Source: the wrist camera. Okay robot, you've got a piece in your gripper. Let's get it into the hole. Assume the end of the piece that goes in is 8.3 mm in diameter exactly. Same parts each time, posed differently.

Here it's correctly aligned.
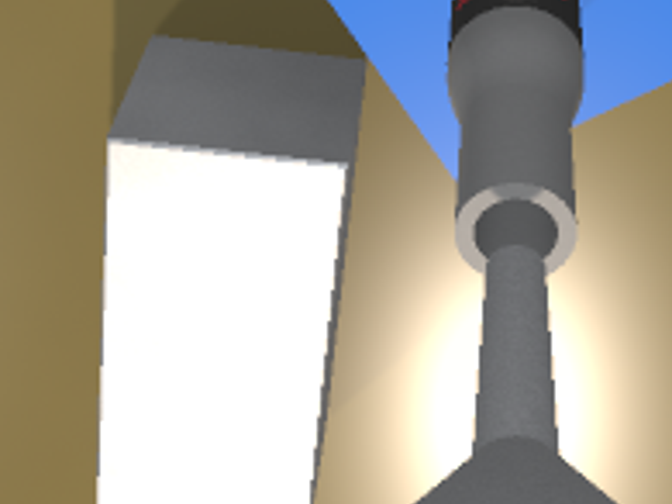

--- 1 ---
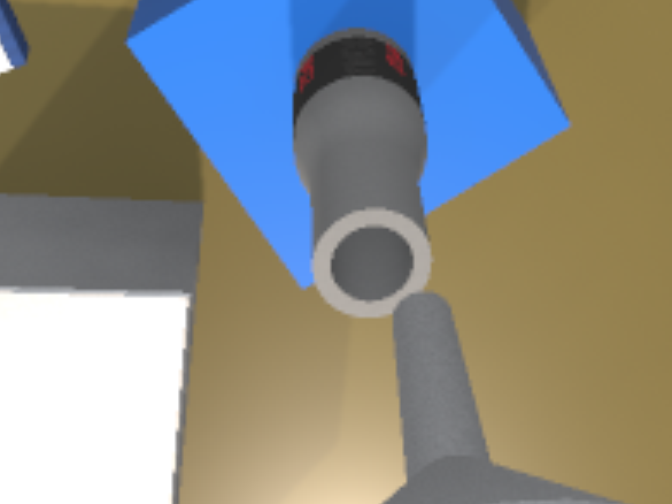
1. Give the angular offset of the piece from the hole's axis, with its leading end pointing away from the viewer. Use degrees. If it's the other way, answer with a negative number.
-3.6
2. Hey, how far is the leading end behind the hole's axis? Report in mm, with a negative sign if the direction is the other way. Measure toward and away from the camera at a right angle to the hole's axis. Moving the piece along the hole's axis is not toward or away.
1.4
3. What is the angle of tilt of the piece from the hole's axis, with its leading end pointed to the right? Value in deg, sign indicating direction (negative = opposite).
-0.9
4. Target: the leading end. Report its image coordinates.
[422, 317]
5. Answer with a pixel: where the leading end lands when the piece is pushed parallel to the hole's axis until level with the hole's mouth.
[414, 267]

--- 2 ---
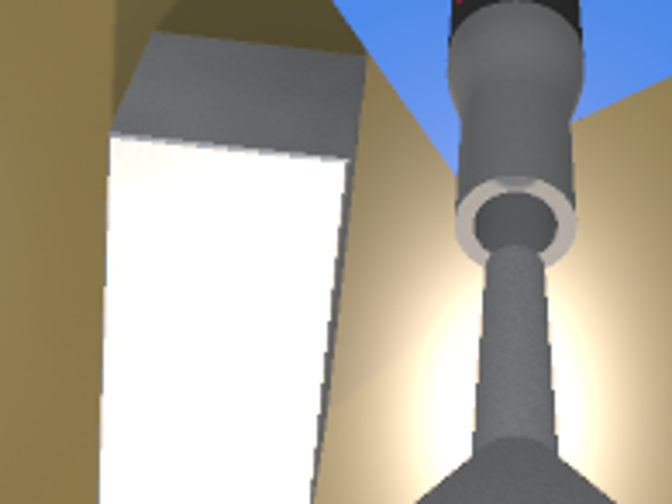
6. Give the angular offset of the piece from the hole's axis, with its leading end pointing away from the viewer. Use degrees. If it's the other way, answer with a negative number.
0.1
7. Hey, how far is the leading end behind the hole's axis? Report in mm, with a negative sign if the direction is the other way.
0.4
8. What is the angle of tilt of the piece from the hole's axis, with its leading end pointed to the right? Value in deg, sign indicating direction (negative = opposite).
-0.1
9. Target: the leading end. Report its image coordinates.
[514, 270]
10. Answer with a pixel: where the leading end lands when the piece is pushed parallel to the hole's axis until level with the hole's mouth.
[514, 228]

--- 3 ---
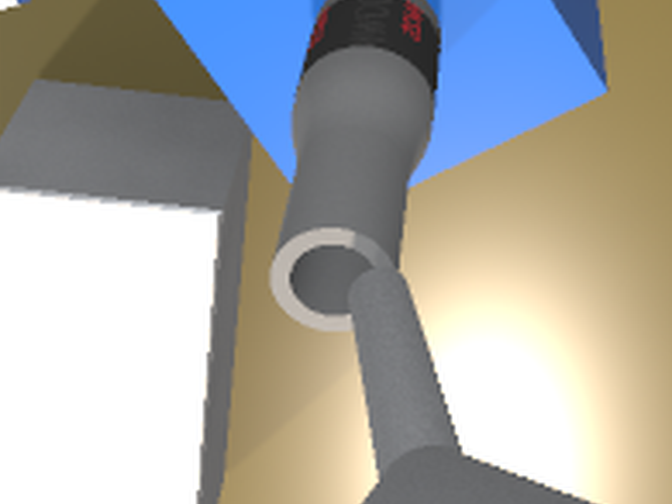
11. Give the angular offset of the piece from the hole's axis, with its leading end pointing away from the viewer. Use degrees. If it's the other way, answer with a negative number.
2.9
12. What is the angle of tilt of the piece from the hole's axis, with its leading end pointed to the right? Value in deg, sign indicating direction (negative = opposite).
-13.9
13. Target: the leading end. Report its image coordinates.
[378, 292]
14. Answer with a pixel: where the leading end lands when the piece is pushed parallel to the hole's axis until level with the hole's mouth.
[379, 284]

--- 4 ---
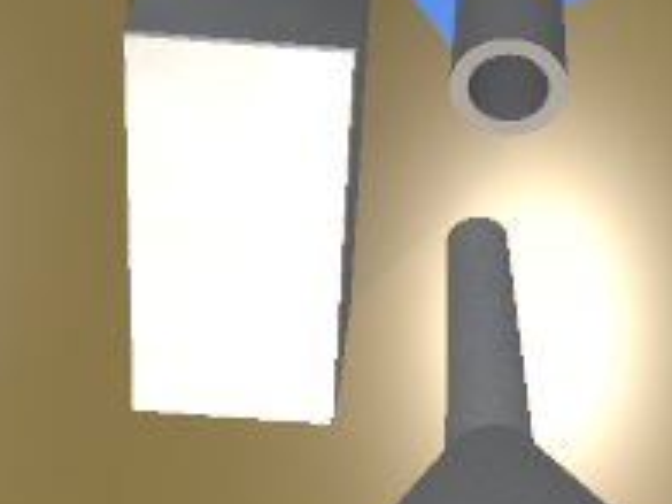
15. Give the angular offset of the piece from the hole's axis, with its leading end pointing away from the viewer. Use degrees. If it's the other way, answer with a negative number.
-2.4
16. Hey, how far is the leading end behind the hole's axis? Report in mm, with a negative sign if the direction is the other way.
6.6
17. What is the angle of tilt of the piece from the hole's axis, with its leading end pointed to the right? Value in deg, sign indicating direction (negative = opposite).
-3.8
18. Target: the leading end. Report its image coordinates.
[477, 239]
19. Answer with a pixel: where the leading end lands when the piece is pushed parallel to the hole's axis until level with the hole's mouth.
[480, 132]

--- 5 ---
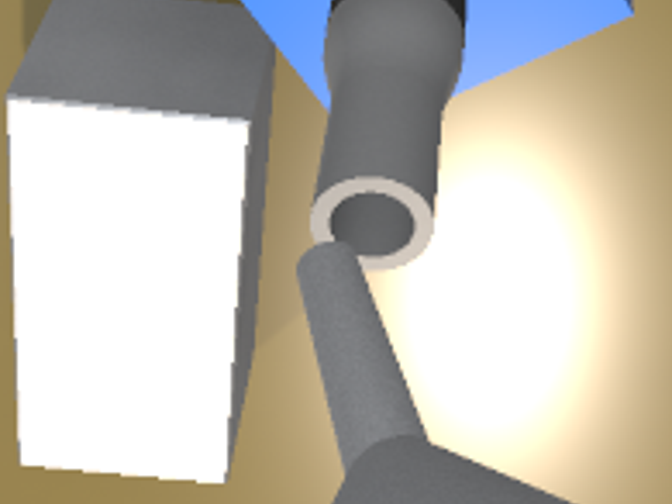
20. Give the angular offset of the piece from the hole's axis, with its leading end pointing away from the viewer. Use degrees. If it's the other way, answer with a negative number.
4.0
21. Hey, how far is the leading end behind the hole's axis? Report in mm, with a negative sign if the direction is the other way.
-0.4
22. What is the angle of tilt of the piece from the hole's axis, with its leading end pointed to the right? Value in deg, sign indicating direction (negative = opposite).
-18.8
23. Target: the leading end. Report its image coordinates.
[326, 265]
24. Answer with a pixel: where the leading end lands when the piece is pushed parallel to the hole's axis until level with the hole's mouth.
[334, 217]

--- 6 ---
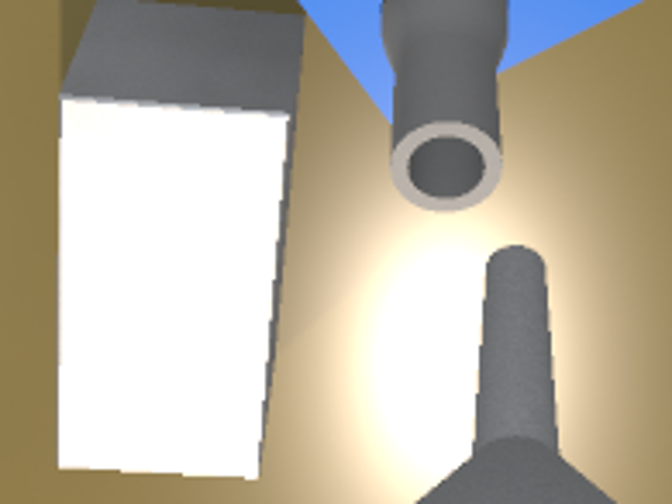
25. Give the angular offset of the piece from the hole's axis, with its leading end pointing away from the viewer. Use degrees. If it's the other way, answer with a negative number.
1.9
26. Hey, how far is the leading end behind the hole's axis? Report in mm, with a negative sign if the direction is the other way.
-3.1
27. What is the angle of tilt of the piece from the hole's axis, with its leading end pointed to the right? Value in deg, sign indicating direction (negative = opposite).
2.8
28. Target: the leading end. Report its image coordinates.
[515, 269]
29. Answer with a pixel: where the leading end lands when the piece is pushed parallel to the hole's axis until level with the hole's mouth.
[506, 144]

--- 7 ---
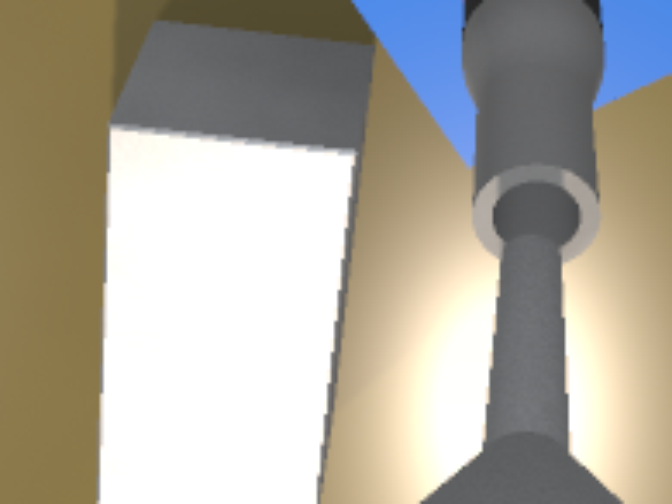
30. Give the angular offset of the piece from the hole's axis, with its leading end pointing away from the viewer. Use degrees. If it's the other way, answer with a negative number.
-1.9
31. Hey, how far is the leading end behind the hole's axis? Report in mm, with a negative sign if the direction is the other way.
4.8
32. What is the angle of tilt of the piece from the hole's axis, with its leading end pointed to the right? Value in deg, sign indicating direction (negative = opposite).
1.6
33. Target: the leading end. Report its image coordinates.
[531, 258]
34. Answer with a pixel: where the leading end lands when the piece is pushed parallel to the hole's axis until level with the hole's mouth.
[531, 253]
